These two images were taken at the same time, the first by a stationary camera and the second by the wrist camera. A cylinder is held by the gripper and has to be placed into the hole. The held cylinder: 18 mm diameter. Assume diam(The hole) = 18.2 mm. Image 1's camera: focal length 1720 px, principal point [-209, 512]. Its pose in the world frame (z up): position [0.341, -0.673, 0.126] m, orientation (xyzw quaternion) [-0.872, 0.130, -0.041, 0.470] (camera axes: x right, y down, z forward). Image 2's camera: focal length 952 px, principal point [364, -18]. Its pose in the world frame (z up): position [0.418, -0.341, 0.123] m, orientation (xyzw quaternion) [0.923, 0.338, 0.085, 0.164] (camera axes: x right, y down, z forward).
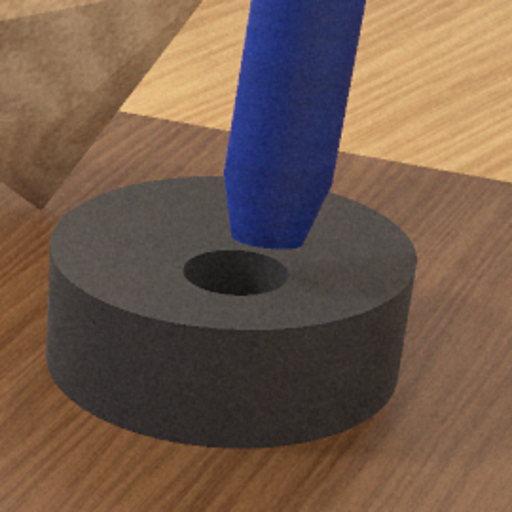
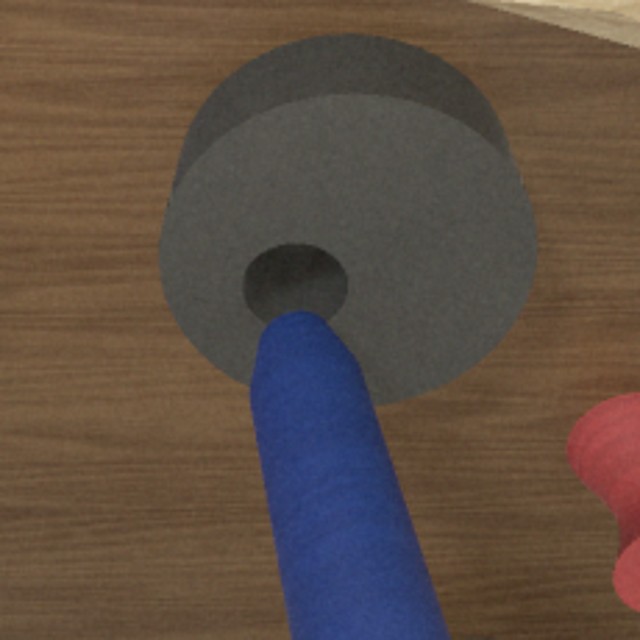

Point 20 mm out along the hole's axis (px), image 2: [292, 373]
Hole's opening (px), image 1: [235, 272]
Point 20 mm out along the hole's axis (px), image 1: [246, 165]
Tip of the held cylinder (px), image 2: [294, 340]
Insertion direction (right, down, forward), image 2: [-0.05, -0.36, 0.93]
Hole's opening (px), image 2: [295, 287]
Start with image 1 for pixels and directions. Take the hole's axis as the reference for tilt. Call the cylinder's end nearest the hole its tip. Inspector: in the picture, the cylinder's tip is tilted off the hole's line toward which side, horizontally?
Left
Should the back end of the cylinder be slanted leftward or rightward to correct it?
It should be slanted leftward.
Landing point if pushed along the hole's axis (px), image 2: [295, 310]
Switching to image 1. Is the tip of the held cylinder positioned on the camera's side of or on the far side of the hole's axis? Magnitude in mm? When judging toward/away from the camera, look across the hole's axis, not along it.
1.7 mm to the camera's side
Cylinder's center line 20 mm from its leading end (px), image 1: [287, 123]
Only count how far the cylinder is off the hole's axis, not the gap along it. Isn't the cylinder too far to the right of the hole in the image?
Yes
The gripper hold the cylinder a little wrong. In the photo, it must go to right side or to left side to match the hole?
Left side
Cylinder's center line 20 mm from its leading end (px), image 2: [318, 433]
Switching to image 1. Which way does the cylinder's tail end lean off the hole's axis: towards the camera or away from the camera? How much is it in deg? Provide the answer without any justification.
11° away
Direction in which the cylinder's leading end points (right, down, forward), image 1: [-0.05, 0.91, 0.41]
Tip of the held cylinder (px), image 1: [267, 239]
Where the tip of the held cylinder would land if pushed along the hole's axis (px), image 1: [262, 278]
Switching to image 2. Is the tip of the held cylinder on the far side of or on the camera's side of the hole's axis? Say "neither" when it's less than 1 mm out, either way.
Far side
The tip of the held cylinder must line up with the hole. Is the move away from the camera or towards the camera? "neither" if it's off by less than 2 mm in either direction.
Towards
